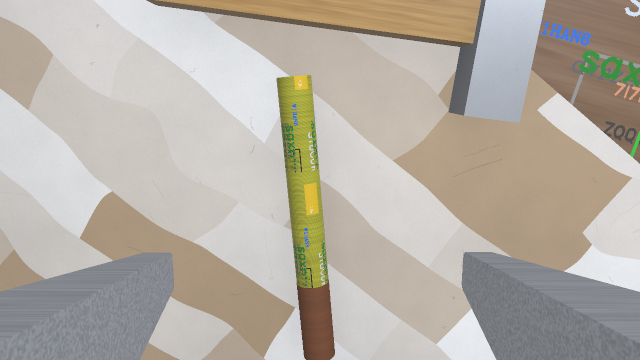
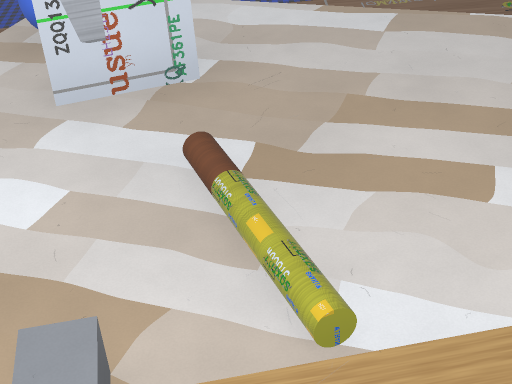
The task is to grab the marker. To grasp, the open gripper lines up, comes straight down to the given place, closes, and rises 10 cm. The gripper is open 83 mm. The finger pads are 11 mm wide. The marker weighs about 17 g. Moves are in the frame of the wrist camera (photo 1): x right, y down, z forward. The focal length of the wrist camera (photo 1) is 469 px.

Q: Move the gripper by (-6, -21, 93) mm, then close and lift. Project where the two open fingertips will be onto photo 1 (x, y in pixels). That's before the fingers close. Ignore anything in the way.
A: (220, 190) and (391, 190)

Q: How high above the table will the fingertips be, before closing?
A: 5 mm

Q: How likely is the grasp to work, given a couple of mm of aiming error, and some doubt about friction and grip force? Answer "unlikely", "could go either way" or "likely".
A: likely
